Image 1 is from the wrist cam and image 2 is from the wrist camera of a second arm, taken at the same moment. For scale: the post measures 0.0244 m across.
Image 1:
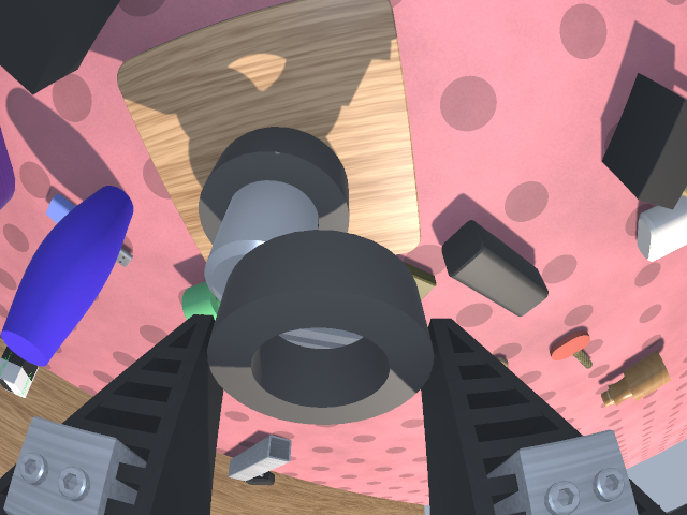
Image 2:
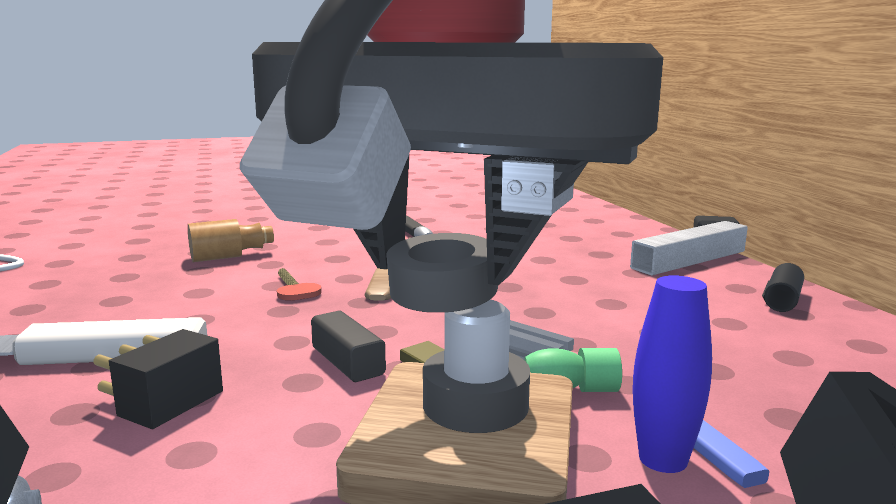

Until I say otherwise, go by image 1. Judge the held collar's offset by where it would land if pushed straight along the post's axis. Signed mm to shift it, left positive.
14.3 mm
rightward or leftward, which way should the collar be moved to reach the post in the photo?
leftward
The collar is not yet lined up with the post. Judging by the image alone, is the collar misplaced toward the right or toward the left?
Toward the right
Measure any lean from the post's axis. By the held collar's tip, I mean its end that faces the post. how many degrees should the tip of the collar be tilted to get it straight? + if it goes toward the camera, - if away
+5°
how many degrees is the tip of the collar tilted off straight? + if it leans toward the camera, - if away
-5°
